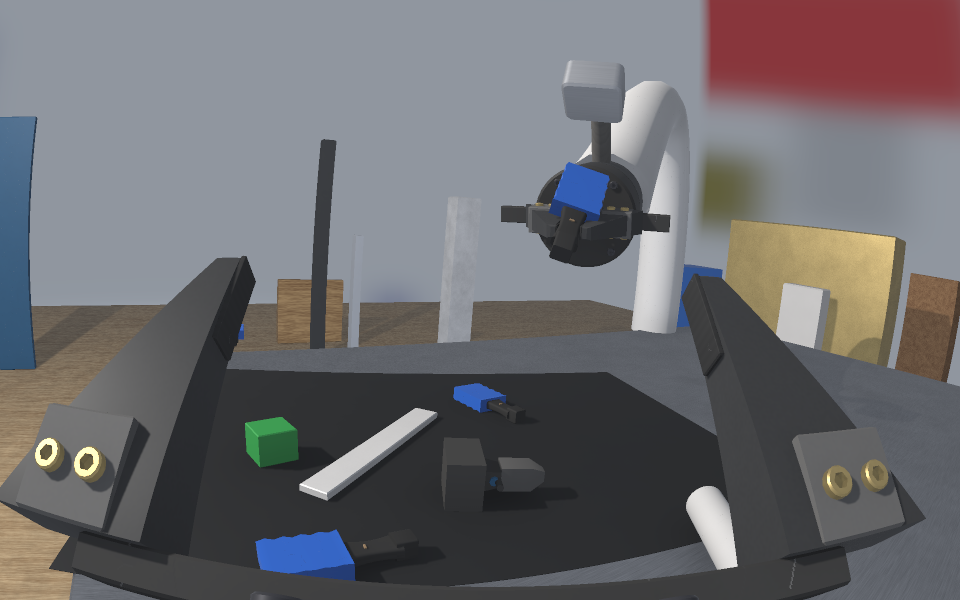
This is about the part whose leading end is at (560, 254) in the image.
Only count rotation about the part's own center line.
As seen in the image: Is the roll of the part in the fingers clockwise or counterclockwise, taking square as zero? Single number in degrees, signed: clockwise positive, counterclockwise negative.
+19
